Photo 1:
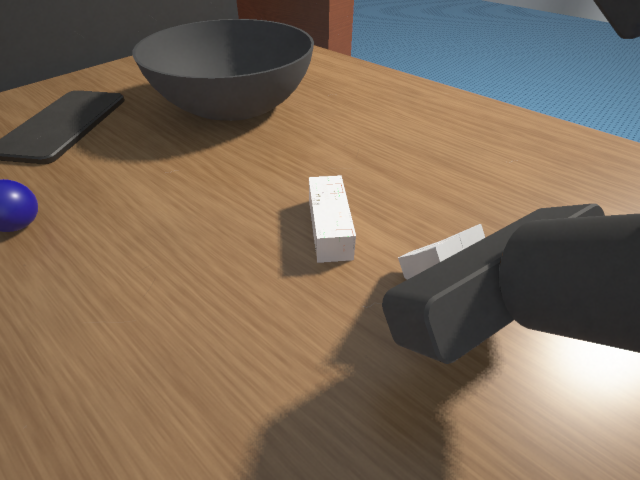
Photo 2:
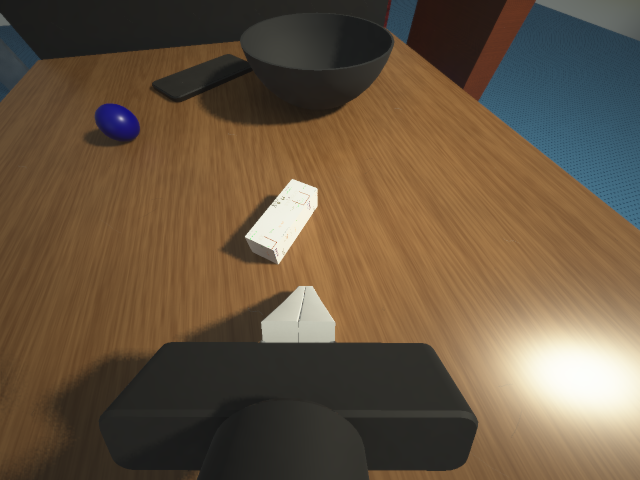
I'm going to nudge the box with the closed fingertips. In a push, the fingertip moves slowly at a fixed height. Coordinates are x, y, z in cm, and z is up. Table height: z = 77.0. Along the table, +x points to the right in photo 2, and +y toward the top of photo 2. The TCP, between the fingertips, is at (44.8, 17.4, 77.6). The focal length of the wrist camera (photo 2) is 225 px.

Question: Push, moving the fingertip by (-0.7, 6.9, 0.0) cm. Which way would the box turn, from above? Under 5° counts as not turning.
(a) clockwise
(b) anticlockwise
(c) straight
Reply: b
